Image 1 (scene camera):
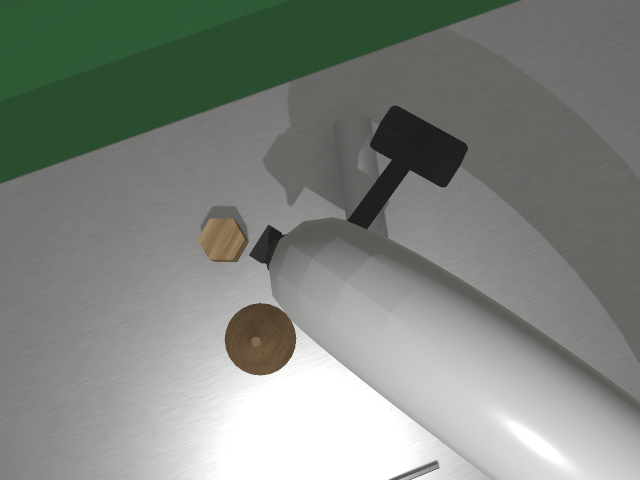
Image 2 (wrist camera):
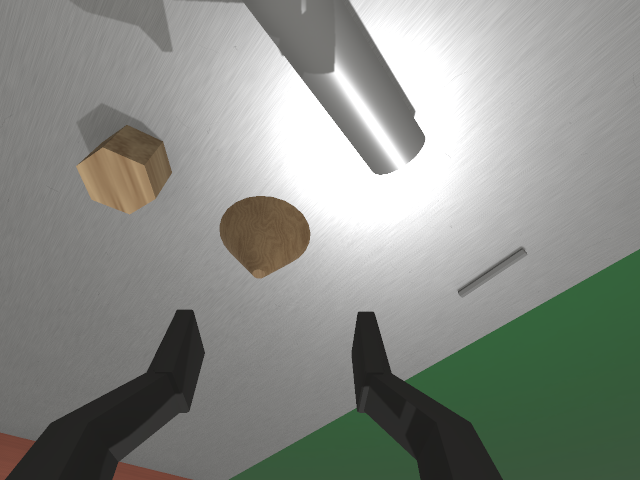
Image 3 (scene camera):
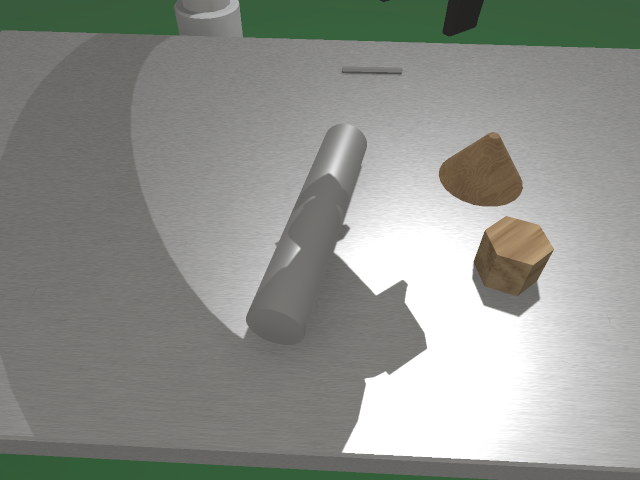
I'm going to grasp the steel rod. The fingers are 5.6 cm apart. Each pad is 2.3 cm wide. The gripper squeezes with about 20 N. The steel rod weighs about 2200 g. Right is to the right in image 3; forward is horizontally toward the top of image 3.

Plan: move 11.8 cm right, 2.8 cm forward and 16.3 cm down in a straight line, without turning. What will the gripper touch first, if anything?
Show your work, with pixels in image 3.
Path of the gripper's tip: (425, 12) to (517, 175)
Height above the table: 16.7 cm to 0.4 cm
After 16.9 cm, a finger hits the cone at (474, 142).
Answer: The cone
